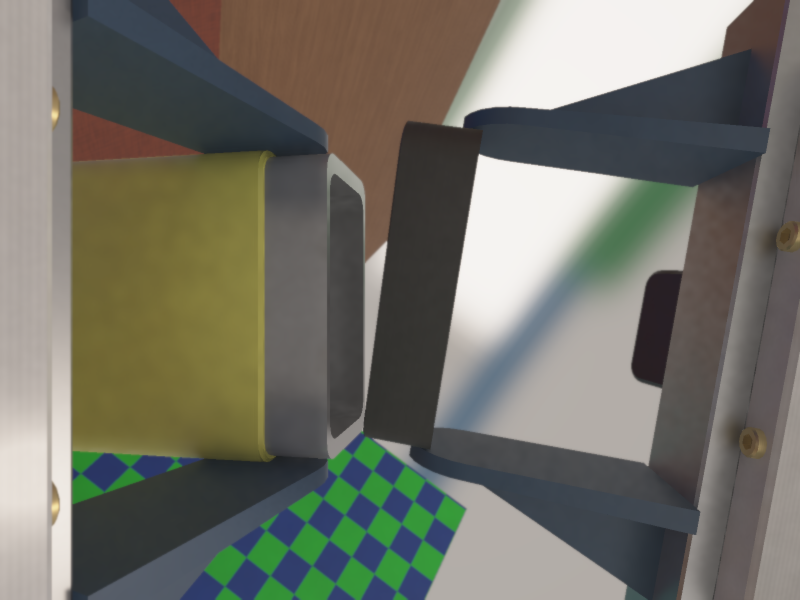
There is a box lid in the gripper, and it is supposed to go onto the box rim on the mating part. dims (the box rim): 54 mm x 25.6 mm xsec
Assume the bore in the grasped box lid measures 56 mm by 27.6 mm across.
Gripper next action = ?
Tilt the box lid's tail end 9° up in the image and 4° toward the camera, pivoting on its leading end. Twist it 11° clockwise, as seen from its tail end. Move the box lid 5 mm down in the image and 3 mm toward the camera. Then push it straight on.
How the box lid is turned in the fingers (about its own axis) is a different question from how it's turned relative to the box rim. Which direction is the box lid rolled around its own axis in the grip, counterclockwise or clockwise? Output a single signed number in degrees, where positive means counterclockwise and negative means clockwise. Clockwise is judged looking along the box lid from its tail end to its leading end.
11
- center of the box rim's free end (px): (348, 306)
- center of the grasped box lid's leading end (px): (393, 280)
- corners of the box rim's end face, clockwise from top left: (327, 147), (365, 184), (365, 427), (327, 464)
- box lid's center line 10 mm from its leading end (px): (442, 288)
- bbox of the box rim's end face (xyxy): [327, 147, 365, 464]
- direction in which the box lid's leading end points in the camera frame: [-0.98, -0.16, 0.10]
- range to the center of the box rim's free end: 9.6 cm
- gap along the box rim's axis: 8 mm
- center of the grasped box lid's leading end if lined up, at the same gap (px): (389, 306)
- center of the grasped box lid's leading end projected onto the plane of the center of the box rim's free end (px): (353, 281)
